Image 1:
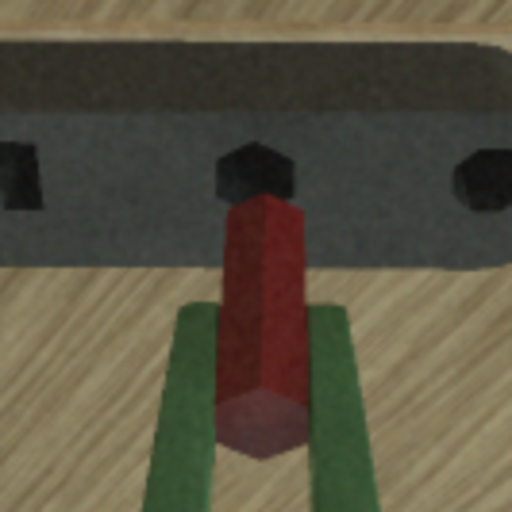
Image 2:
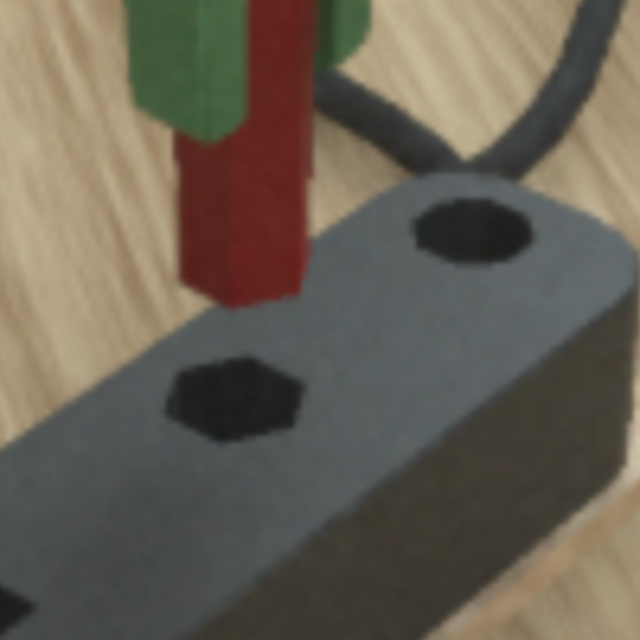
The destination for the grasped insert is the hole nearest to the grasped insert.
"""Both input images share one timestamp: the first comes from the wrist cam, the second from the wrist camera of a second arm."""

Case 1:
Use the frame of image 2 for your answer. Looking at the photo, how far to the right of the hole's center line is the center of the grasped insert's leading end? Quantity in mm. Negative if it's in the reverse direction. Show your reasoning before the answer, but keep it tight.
Leading end at (243, 268), hole at (234, 399)
Gap along the axis ≈ 14.6 mm
Pushed straight in, it lands at (243, 389)
Its miss has a component of 8.9 px right
Scale that way ≈ 9.94 px/mm
Offset = 8.9 / 9.94 = 0.9 mm
=> 0.9
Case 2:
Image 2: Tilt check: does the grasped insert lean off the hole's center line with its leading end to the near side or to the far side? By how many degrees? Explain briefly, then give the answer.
If it were straight, the grasped insert would be seen about 56° from end-on
It's seen about 55° from end-on
Its tail end leans 56 - 55 = 1° to the near side, so its leading end points to the far side
=> far side, 1°
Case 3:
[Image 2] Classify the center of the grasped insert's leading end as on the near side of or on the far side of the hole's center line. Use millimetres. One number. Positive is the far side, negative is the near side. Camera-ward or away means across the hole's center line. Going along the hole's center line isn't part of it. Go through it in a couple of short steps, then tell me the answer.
Image 2: leading end at (243, 268), hole at (234, 399)
Image 1: leading end at (265, 228), hole at (254, 178)
Let g be the gap along the axis, d the offset away from image 2's camera, and s the offset to the right in image 2
s ≈ 0.9 mm
In image 2 it looks 12.8 mm out along the axis: 0.81 g + 0.59 d = 12.8
In image 1 it looks 7.9 mm out along the axis: 0.56 g - 0.54 d + 0.62 s = 7.9
Solving: g = 14.6 mm, d = 1.6 mm
=> 1.6
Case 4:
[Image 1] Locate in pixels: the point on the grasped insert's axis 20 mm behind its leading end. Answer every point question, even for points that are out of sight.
(263, 311)
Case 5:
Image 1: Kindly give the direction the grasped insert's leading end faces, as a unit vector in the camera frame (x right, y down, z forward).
[0.02, -0.60, 0.80]
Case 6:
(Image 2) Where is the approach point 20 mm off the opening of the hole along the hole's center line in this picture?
(233, 232)
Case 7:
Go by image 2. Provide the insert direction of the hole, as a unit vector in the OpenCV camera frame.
[-0.06, 0.78, 0.62]
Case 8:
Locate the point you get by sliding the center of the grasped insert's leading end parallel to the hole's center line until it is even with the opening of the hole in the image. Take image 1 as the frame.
(265, 177)
